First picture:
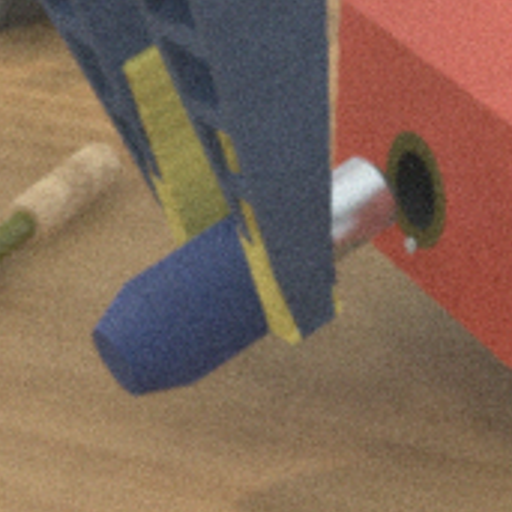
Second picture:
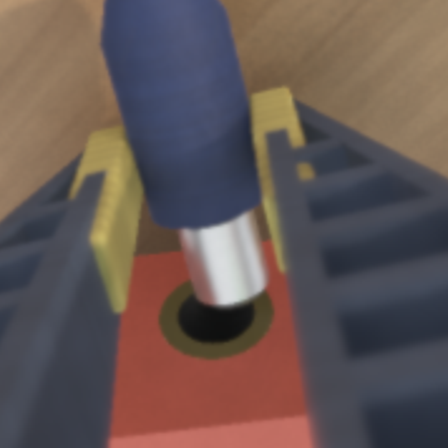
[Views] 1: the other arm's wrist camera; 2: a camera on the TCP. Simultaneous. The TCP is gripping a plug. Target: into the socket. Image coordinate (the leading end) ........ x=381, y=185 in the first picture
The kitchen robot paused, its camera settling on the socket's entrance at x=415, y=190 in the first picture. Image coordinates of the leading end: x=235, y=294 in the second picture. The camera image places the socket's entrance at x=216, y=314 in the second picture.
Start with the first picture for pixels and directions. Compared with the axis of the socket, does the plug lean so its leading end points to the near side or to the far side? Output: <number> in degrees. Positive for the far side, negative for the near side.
-3

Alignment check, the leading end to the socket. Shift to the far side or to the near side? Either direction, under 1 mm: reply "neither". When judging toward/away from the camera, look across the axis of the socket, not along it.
Near side

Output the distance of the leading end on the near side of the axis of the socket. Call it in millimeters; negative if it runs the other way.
-2

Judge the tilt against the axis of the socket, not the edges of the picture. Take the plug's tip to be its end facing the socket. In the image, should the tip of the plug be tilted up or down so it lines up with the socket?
down

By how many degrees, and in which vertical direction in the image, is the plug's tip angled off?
19° up
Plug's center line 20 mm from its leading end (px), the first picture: x=263, y=264
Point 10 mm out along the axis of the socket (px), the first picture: x=350, y=205
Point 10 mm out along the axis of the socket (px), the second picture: x=208, y=262
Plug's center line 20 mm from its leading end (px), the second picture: x=198, y=158
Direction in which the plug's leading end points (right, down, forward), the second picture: [0.23, 0.90, 0.37]
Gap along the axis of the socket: 4 mm
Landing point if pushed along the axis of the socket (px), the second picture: x=237, y=312
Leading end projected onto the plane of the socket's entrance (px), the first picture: x=404, y=180
